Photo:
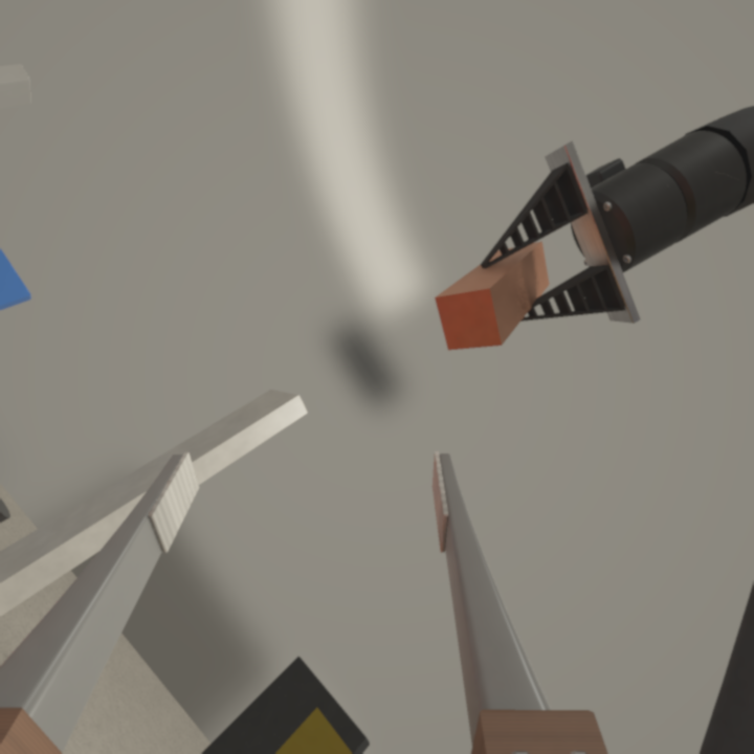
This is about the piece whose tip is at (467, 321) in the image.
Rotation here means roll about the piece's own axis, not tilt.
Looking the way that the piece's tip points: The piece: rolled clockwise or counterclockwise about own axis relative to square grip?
counterclockwise

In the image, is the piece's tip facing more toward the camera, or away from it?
toward
